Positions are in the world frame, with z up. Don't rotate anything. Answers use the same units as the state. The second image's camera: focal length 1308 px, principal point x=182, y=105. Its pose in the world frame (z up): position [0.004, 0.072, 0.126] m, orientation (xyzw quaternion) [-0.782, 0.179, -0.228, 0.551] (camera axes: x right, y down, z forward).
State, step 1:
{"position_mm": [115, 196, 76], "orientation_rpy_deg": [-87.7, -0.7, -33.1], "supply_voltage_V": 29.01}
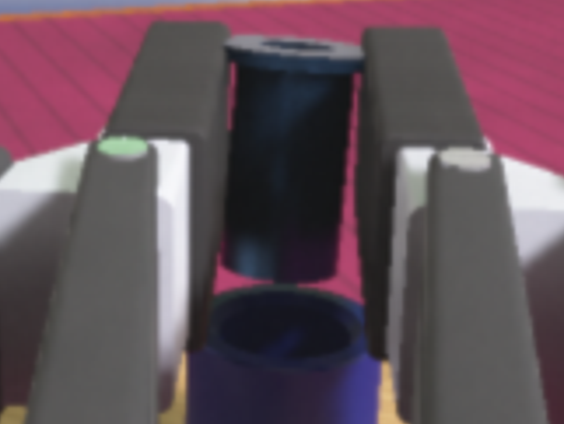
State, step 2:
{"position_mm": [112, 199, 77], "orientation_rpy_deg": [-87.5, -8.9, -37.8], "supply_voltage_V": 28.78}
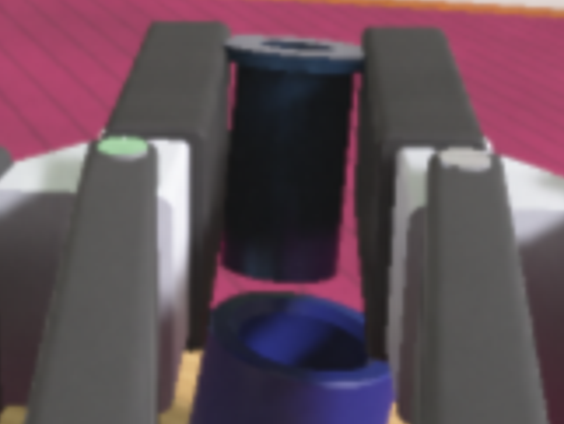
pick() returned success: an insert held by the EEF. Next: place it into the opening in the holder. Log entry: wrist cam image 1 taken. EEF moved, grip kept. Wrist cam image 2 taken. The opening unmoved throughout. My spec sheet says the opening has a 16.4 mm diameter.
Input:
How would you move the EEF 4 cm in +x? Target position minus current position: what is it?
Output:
[40, 0, 0]
